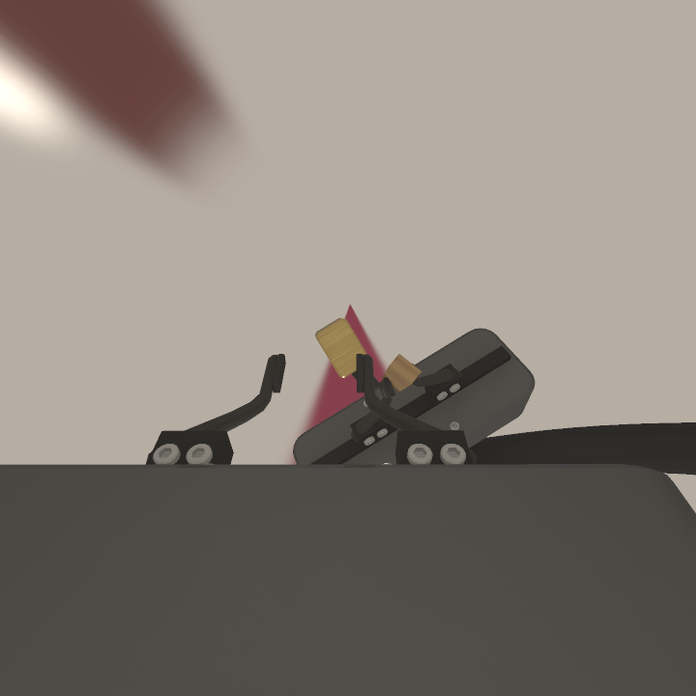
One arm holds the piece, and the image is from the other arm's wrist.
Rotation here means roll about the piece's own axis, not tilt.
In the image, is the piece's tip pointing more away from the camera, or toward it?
Toward
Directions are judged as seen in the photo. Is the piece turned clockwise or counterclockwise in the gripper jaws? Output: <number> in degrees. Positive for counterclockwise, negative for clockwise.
19.2
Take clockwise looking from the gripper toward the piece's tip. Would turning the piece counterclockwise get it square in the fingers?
Yes
